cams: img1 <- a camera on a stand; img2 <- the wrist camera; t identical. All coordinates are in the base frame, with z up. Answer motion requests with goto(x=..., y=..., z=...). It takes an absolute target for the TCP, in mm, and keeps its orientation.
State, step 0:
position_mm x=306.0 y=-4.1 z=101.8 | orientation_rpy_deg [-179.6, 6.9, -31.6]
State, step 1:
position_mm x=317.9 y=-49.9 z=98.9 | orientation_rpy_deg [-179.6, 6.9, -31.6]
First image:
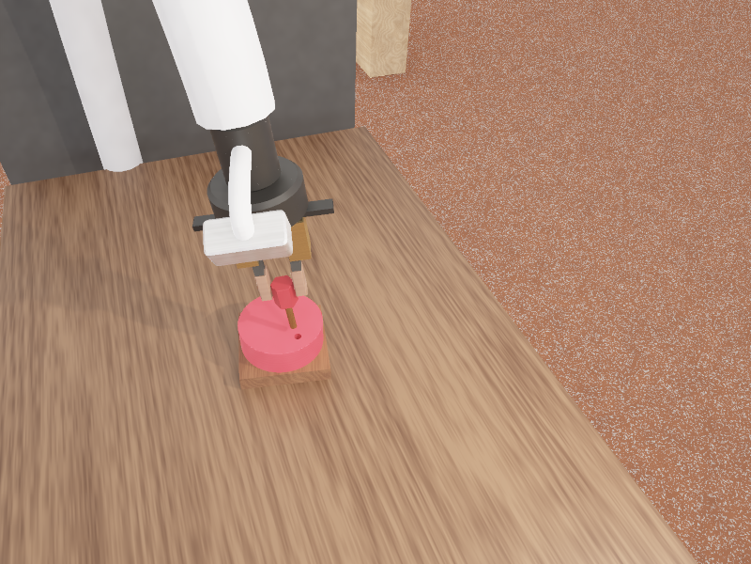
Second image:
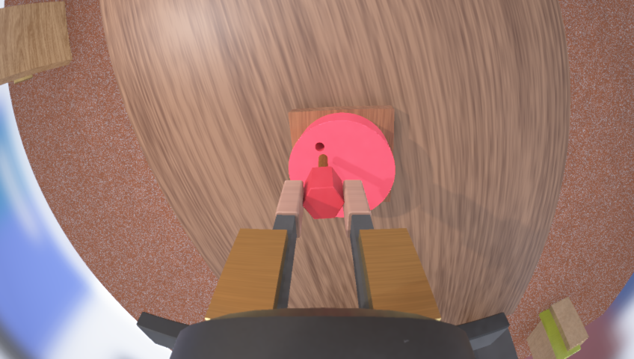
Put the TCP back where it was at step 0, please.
goto(x=306.0, y=-4.1, z=101.8)
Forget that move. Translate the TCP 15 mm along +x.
goto(x=332.9, y=-49.9, z=98.9)
